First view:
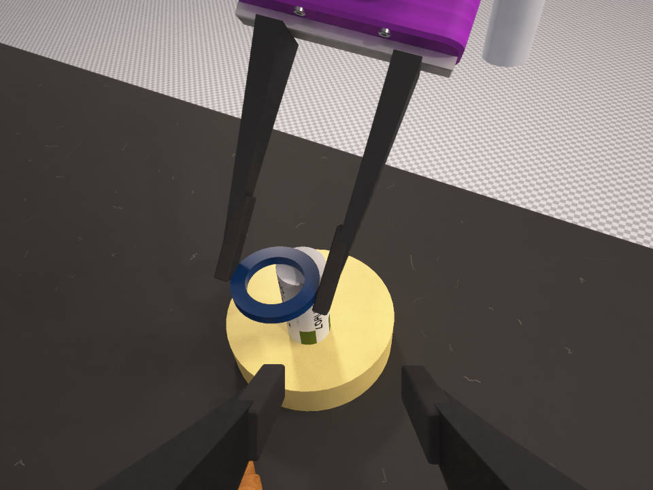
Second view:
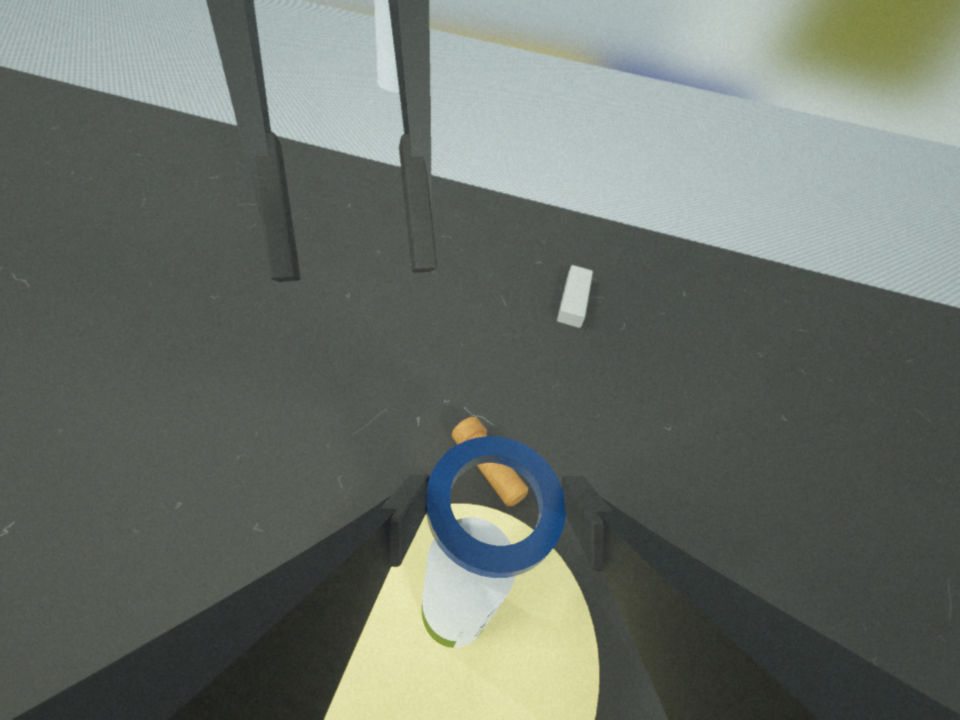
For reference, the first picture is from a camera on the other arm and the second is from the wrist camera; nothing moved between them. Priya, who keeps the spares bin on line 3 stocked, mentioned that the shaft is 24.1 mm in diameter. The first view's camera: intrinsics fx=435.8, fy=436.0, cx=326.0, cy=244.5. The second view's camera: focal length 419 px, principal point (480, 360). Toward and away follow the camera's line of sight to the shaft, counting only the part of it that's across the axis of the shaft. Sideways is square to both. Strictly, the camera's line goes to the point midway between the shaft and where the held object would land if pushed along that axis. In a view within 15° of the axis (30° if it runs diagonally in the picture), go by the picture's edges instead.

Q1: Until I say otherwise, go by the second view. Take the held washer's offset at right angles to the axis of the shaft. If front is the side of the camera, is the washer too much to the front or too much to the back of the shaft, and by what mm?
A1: Too much to the back, 16.8 mm.
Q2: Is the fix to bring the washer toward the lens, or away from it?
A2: Toward the lens, 16.8 mm.
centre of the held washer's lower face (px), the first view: (276, 286)
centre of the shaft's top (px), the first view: (300, 265)
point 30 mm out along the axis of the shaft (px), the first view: (294, 219)
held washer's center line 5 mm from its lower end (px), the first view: (275, 279)
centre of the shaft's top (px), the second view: (472, 561)
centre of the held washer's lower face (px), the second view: (494, 504)
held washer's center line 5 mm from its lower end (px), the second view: (496, 496)
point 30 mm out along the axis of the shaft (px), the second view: (488, 517)
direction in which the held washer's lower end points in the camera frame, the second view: [-0.13, 0.67, 0.73]
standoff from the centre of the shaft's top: 1.4 mm
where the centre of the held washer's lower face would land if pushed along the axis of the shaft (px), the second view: (493, 506)
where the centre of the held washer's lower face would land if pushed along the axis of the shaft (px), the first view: (276, 288)
